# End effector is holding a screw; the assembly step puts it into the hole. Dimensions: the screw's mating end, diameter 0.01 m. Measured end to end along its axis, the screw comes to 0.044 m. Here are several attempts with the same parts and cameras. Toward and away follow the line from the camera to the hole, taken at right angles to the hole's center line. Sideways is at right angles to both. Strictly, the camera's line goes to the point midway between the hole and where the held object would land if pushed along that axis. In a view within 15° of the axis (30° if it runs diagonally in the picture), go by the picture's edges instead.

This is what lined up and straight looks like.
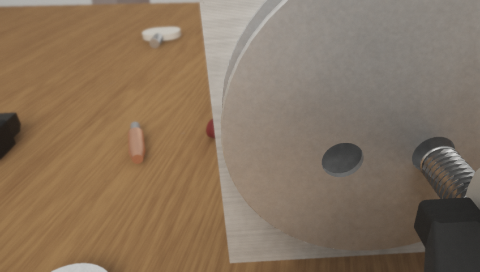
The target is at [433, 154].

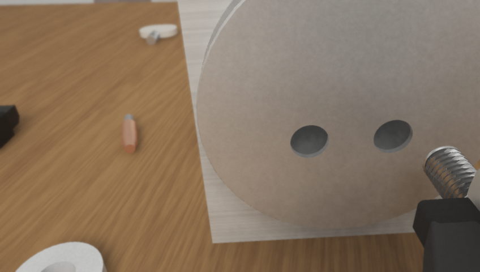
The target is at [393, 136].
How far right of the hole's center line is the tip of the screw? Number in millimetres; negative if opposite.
6.3
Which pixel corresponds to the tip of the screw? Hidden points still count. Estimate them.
[441, 161]
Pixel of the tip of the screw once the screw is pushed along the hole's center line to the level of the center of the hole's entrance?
[420, 135]

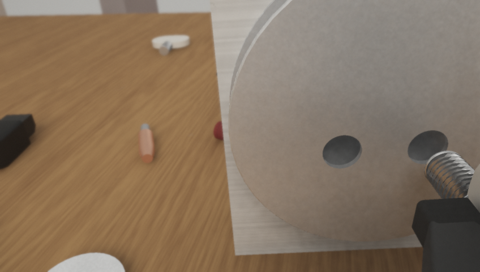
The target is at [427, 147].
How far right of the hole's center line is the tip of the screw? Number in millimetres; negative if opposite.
0.0
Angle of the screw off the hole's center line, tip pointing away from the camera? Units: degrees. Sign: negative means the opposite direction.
4
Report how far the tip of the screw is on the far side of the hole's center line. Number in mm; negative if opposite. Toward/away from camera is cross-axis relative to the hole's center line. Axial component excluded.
-0.1
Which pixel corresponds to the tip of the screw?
[443, 166]
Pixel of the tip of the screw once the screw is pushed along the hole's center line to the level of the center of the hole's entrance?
[427, 147]

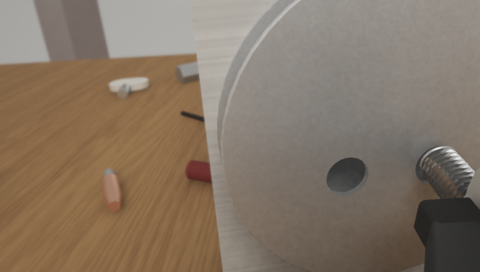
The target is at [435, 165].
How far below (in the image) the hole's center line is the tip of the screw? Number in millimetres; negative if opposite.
-1.2
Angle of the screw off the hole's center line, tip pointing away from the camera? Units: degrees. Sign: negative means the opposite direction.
0
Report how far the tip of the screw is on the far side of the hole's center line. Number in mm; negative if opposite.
-1.1
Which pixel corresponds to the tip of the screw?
[438, 161]
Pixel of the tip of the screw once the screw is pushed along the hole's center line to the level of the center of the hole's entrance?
[436, 159]

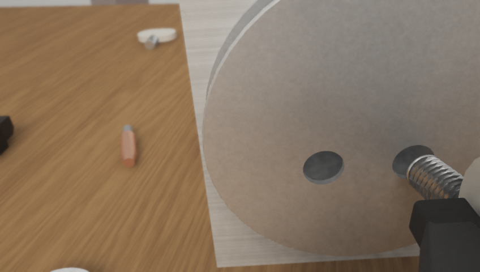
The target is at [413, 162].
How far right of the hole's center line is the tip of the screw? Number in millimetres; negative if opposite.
0.9
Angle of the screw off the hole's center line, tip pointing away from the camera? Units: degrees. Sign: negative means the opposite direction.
2
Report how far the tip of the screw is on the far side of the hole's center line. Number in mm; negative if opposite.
1.1
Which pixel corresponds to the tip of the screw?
[423, 170]
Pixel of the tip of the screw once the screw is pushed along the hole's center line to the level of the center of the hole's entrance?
[418, 163]

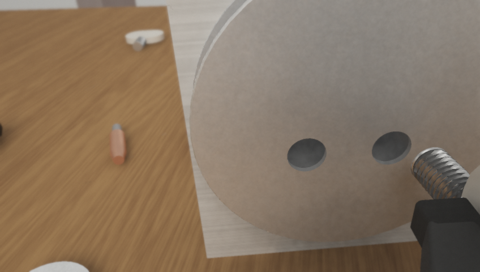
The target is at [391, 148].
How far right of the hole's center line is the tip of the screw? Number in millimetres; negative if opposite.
5.3
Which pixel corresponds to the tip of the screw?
[428, 162]
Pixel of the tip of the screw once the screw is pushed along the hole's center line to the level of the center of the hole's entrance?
[412, 142]

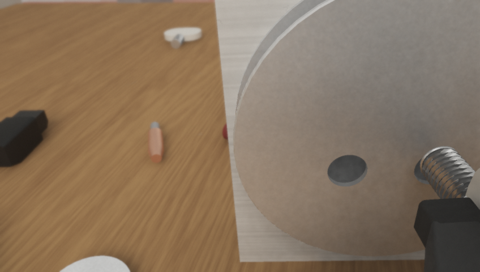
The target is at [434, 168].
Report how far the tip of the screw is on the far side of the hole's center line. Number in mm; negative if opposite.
-6.4
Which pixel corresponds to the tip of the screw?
[438, 161]
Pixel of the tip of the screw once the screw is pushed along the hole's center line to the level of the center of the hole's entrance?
[430, 150]

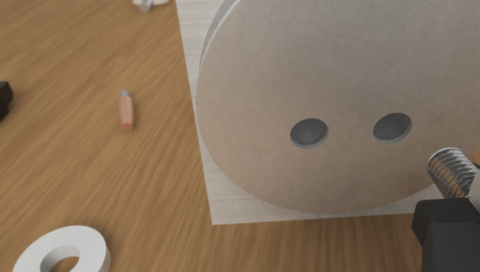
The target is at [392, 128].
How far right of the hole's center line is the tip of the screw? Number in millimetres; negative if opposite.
6.8
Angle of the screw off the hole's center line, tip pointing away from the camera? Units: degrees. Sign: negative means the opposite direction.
8
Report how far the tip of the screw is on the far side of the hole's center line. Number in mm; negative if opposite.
5.5
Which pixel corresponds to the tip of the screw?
[445, 162]
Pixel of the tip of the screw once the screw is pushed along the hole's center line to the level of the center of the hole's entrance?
[422, 128]
